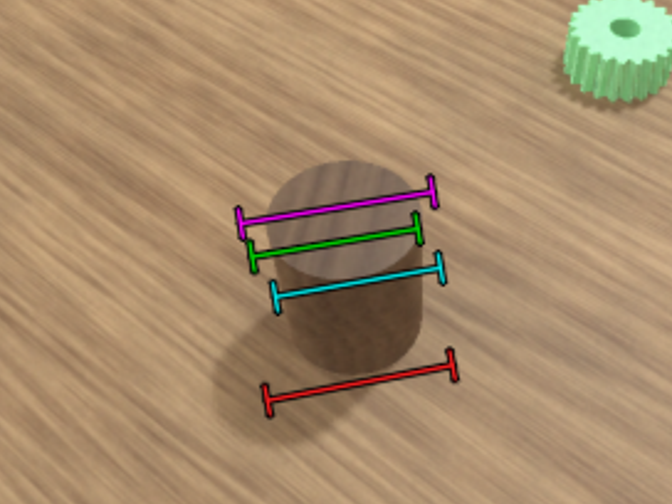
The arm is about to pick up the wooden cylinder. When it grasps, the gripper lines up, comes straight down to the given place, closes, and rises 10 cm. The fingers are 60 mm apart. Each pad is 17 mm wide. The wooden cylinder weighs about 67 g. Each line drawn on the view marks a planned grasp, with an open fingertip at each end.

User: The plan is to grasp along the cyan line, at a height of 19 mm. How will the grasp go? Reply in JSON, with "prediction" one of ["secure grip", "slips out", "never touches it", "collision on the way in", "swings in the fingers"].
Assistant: {"prediction": "secure grip"}
